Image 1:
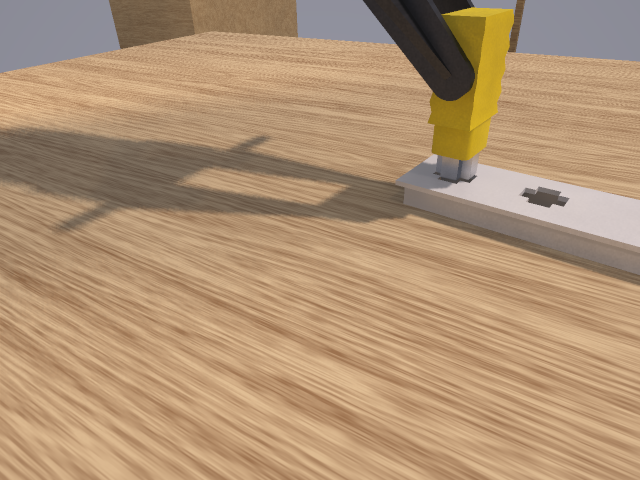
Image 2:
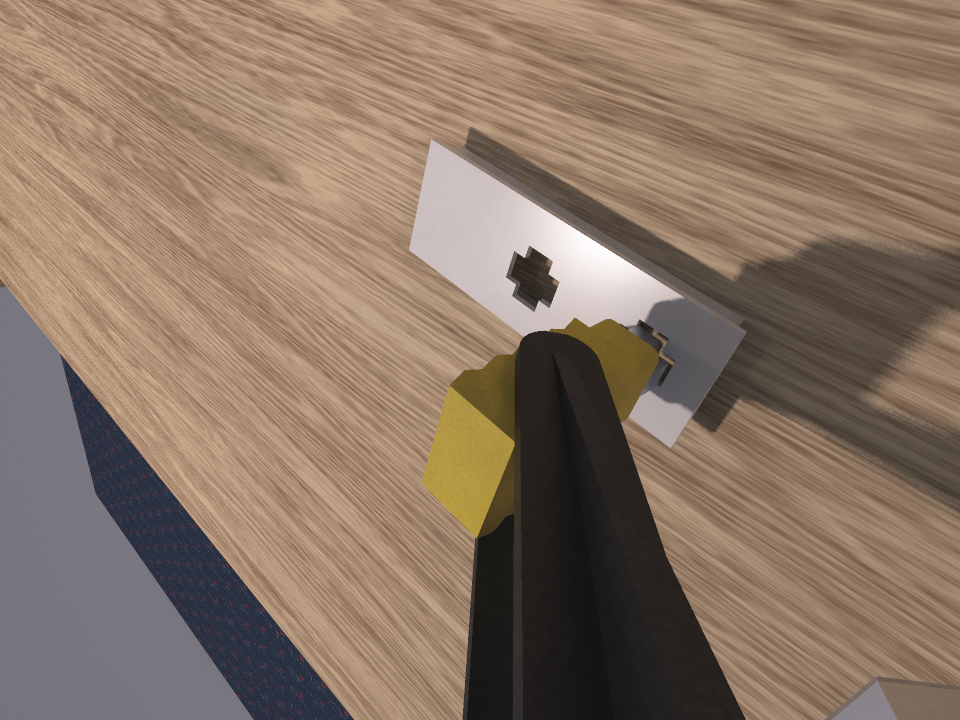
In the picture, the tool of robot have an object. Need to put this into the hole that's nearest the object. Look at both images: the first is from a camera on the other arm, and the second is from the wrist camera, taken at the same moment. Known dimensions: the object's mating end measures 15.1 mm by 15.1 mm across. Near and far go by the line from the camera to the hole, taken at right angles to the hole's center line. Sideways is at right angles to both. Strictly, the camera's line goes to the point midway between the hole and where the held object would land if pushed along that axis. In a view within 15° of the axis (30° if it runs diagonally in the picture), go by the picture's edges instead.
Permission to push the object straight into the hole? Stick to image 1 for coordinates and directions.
Yes. It's lined up and straight, so guide it straight in.
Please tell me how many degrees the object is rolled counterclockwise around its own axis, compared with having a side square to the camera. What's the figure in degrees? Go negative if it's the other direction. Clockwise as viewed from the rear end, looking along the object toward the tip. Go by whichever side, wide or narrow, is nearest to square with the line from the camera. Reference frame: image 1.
-21
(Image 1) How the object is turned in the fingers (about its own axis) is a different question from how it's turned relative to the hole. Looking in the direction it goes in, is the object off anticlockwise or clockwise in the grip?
clockwise
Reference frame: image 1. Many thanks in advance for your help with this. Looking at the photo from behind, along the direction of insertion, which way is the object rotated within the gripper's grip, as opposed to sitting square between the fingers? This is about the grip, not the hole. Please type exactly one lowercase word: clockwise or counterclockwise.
clockwise
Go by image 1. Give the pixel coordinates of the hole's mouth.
[455, 174]
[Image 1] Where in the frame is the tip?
[455, 173]
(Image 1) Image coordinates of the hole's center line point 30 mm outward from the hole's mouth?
[464, 104]
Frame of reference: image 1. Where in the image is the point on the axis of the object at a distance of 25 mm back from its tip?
[463, 115]
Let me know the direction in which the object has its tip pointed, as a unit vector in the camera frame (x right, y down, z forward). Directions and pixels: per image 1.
[0.03, 0.85, 0.53]
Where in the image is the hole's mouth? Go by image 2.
[640, 355]
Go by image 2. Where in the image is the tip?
[638, 356]
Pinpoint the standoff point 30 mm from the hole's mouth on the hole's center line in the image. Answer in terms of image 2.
[569, 398]
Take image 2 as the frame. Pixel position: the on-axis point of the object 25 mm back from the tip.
[580, 392]
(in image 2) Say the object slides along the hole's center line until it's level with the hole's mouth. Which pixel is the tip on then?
[639, 355]
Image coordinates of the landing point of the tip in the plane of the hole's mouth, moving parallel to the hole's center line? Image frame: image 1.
[455, 174]
